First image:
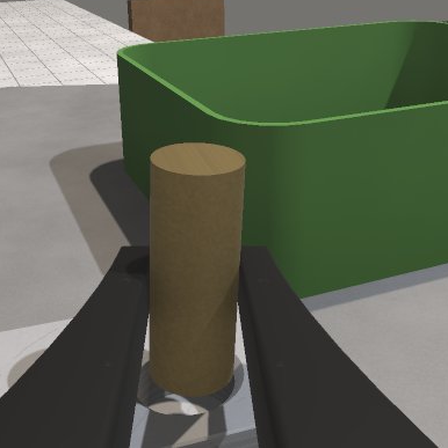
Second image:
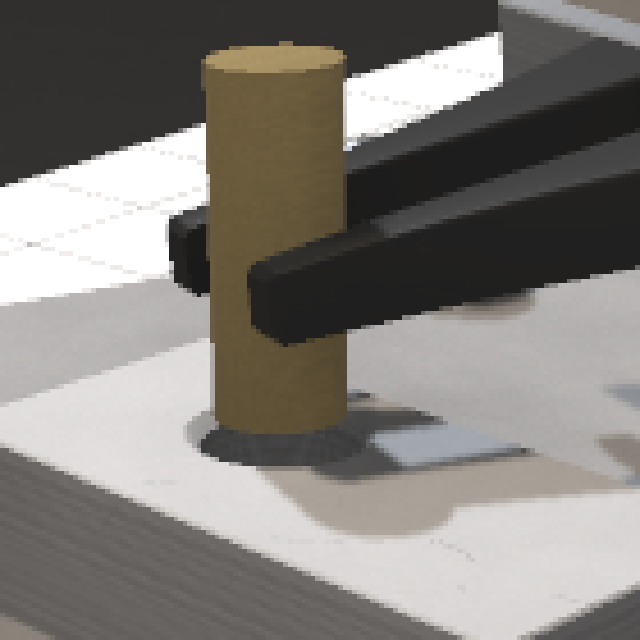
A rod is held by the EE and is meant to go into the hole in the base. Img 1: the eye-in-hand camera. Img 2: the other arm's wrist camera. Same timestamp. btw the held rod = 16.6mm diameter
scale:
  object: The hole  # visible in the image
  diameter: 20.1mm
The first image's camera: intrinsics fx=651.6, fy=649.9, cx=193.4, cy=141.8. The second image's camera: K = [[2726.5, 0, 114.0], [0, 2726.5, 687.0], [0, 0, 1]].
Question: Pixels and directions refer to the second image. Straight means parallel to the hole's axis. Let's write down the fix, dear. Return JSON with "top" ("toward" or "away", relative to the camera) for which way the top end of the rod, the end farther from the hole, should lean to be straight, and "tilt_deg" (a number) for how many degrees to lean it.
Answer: {"top": "toward", "tilt_deg": 3}

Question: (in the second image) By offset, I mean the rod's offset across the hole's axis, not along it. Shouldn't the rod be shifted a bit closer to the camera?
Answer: Yes
